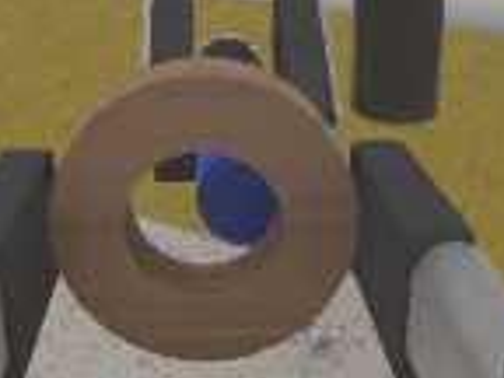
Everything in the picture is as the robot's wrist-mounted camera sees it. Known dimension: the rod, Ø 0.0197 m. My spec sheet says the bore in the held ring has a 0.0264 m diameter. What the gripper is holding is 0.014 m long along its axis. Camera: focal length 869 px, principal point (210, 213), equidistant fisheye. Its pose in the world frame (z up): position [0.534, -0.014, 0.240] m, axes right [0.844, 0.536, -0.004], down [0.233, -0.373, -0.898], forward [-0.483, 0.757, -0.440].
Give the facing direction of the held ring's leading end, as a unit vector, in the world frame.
[-0.53, 0.84, -0.07]
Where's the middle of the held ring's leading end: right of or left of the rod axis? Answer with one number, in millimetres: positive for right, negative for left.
-8
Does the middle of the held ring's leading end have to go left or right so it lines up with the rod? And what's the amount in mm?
Right, 8 mm
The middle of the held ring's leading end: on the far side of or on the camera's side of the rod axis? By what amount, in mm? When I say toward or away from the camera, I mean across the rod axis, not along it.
Camera's side, 2 mm
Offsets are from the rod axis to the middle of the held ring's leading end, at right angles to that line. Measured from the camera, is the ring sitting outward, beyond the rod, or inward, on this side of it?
Inward
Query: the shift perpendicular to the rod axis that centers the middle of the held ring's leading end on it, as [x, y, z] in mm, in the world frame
[7.1, 4.5, -1.3]
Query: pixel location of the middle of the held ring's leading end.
(204, 197)
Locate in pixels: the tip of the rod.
(250, 202)
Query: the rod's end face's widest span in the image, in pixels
86 px
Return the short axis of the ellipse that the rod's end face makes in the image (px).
80 px
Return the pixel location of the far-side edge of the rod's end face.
(253, 241)
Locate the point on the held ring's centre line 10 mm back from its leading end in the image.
(203, 218)
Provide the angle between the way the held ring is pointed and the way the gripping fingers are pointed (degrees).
2°
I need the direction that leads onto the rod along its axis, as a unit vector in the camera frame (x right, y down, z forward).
[-0.02, -0.36, 0.93]
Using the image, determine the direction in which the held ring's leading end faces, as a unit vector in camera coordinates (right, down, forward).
[0.01, -0.38, 0.93]
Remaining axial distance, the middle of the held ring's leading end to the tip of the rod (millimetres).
1 mm
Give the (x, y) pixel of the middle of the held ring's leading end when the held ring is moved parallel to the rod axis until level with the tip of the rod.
(204, 195)
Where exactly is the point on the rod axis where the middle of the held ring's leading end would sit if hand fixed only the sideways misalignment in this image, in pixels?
(250, 203)
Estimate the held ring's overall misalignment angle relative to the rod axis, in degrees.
2°
